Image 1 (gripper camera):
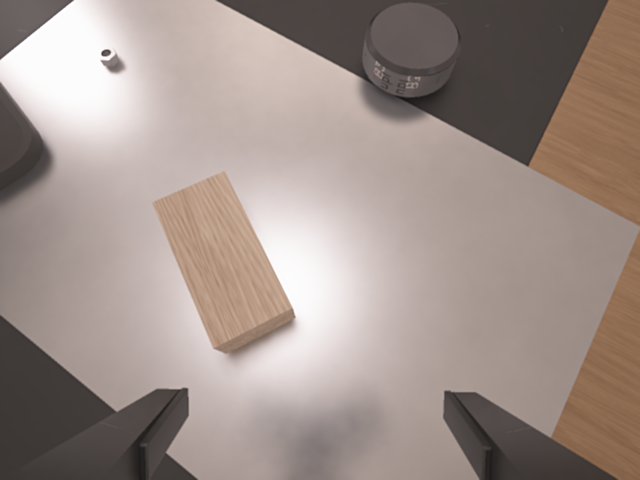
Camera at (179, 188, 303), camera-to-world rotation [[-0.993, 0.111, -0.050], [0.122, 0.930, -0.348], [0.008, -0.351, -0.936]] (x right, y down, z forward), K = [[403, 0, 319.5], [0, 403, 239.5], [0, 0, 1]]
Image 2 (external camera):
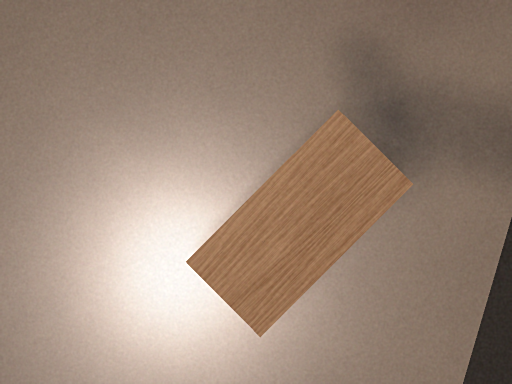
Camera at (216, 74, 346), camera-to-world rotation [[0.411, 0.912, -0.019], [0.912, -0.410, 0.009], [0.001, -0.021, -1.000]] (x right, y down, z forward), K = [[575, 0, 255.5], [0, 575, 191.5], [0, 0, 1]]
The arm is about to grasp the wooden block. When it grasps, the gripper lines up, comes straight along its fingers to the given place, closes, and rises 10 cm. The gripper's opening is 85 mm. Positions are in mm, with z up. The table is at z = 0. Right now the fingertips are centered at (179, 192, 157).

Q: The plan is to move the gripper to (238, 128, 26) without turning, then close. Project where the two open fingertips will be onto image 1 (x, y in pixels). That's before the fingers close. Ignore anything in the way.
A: (159, 308) and (283, 309)

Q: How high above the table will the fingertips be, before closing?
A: 26 mm

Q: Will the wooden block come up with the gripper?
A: No.

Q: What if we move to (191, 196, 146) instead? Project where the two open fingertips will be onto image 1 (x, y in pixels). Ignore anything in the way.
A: (167, 415) and (405, 418)

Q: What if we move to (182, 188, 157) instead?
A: (182, 390) and (433, 393)

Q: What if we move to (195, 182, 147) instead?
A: (153, 378) and (386, 380)

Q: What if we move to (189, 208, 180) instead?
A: (127, 473) and (445, 476)
